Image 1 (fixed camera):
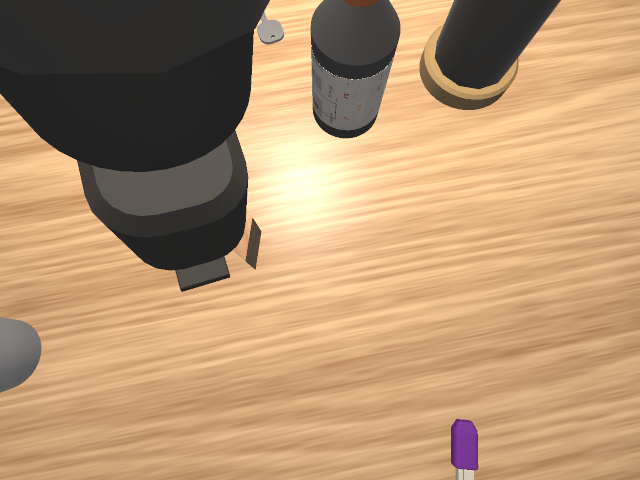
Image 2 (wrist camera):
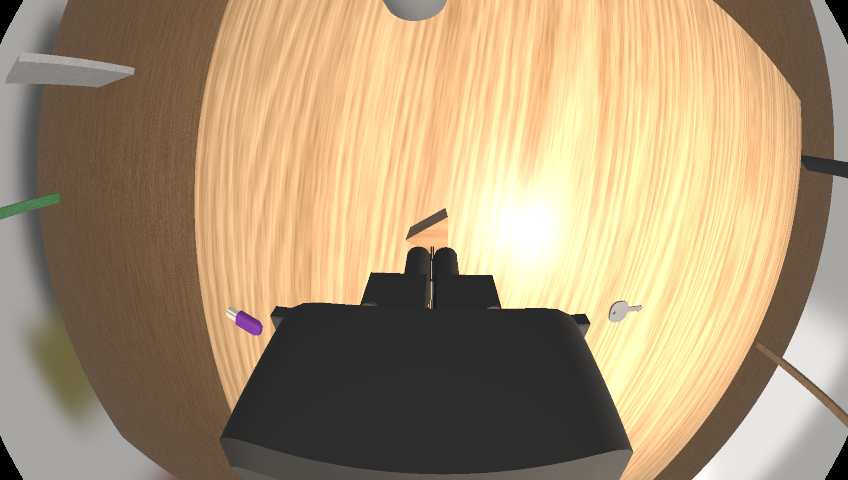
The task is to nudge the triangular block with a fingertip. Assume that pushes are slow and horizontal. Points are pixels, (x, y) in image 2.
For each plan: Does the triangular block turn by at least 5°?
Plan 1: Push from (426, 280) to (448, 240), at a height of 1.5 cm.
Yes
